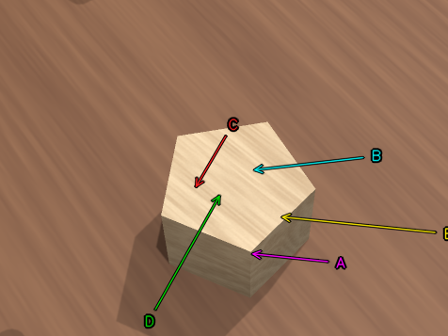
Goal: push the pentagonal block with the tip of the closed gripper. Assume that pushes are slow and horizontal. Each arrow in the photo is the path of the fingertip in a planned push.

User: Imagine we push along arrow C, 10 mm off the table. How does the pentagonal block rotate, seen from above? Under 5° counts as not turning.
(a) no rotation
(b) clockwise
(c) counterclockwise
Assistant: c
